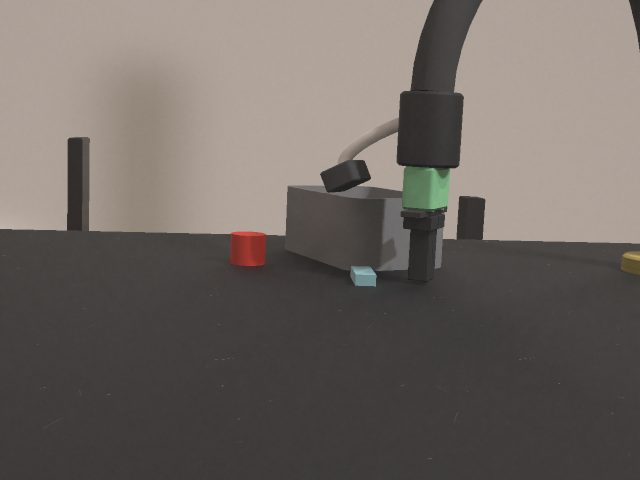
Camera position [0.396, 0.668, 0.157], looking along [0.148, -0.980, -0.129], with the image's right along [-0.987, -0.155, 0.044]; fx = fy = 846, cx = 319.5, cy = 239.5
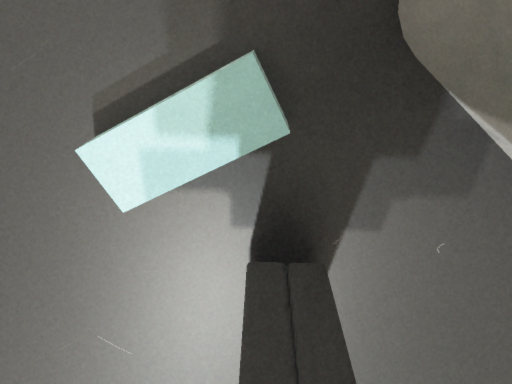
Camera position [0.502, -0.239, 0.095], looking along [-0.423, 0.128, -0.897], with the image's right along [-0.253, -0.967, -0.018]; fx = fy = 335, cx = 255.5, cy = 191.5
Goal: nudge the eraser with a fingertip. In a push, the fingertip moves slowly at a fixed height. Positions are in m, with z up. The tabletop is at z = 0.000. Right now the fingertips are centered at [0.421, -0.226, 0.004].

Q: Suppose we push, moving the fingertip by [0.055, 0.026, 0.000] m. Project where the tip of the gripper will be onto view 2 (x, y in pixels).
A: [157, 158]

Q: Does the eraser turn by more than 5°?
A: Yes

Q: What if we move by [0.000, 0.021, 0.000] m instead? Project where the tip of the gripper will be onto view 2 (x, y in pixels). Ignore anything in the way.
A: [228, 296]

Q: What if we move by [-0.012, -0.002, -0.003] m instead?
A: [297, 303]

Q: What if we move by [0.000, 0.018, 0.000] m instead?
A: [234, 294]

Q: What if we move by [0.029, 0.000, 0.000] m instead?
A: [264, 214]
